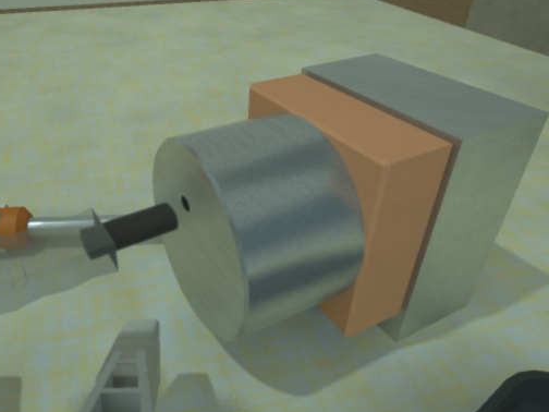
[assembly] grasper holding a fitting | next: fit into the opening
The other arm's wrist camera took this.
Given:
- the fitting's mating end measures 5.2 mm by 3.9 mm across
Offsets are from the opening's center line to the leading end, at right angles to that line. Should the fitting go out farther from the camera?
Yes
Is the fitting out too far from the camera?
No
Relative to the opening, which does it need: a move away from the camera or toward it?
away
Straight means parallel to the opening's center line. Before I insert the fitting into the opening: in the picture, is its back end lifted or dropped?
Dropped
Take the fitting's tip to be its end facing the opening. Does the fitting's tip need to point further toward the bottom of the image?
Yes
